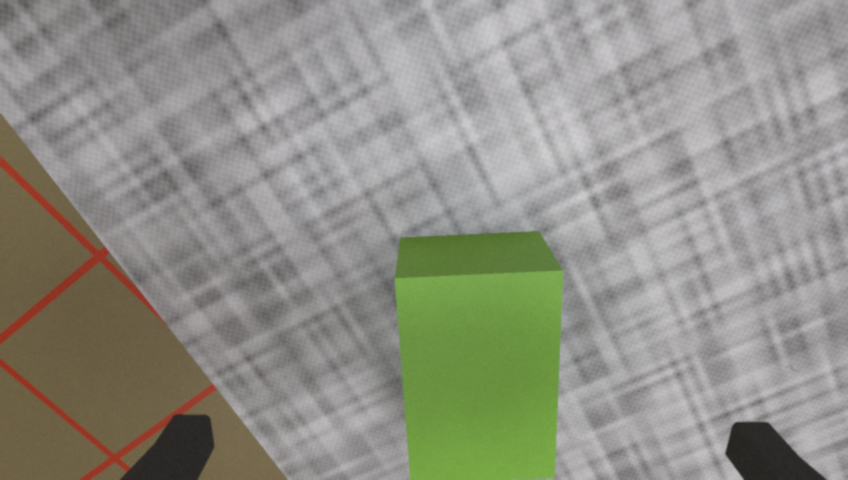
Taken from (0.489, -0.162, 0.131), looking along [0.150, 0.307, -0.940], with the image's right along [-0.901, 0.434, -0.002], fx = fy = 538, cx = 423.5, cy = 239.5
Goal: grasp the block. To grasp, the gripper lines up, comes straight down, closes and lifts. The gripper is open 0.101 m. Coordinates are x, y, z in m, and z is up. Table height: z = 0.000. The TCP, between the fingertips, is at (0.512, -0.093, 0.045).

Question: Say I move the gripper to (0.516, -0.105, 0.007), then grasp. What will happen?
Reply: It's held firmly, and lifts cleanly.

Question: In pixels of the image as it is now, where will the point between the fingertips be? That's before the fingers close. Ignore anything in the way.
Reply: (429, 304)
